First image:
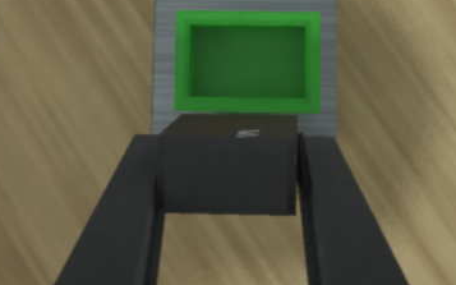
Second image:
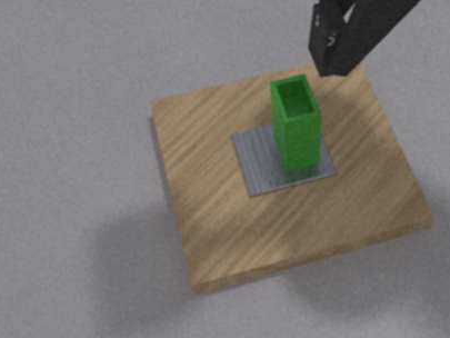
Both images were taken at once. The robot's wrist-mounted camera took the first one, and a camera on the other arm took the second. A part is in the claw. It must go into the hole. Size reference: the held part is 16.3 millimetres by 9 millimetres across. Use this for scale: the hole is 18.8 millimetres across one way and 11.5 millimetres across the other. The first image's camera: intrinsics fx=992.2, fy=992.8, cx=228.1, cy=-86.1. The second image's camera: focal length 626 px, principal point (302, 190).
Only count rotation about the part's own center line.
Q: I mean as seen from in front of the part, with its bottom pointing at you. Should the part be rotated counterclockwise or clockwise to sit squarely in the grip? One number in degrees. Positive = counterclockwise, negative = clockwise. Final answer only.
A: 0
